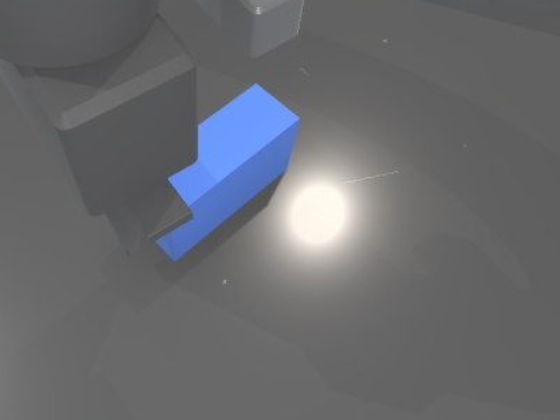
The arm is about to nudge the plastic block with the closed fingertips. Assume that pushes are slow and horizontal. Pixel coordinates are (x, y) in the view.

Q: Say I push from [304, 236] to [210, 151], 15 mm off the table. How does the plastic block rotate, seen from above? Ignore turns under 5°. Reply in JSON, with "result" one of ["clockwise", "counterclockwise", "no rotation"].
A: {"result": "counterclockwise"}
